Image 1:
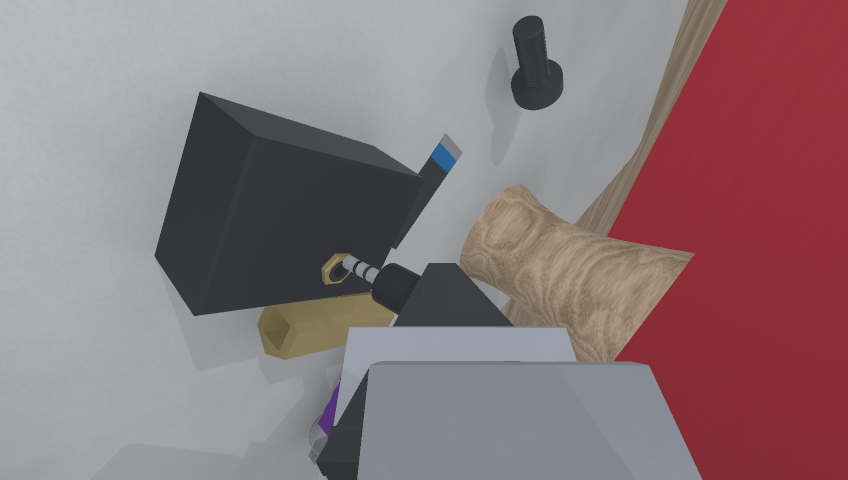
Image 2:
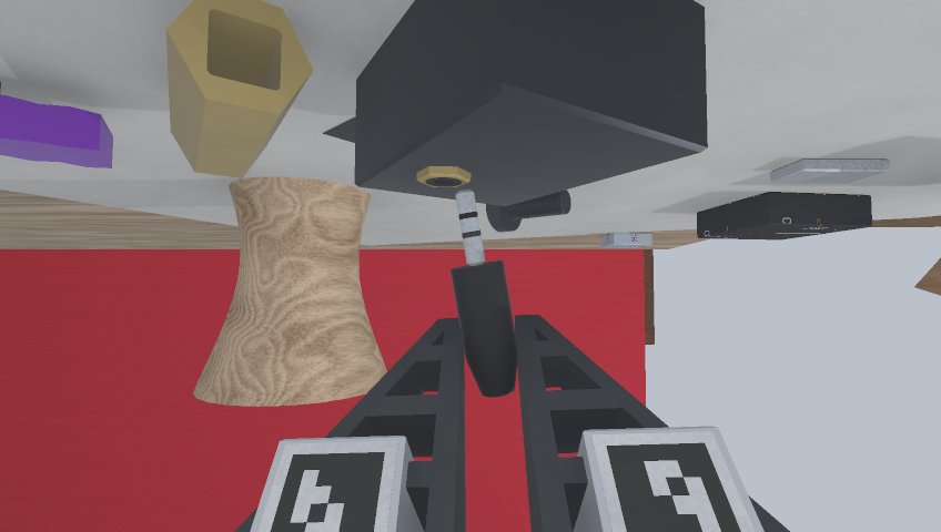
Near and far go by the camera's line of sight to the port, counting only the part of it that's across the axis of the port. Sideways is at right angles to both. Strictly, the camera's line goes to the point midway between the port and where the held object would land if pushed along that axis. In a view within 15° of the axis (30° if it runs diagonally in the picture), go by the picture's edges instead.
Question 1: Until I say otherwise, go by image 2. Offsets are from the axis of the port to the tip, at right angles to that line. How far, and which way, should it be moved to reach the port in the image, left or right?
4 mm left

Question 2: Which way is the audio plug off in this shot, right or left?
It's off to the right.

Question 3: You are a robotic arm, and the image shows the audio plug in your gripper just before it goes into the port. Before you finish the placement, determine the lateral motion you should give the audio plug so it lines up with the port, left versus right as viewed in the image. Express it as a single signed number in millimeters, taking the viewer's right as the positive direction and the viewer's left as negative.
-4 mm

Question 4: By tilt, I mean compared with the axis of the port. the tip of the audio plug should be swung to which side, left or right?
right

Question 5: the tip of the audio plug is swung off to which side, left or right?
left

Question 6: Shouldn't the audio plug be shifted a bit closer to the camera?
Yes

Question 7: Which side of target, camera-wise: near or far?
Far.

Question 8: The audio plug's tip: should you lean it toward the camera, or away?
away

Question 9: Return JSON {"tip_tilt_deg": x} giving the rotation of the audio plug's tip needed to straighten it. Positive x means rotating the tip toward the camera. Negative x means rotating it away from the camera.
{"tip_tilt_deg": -6}
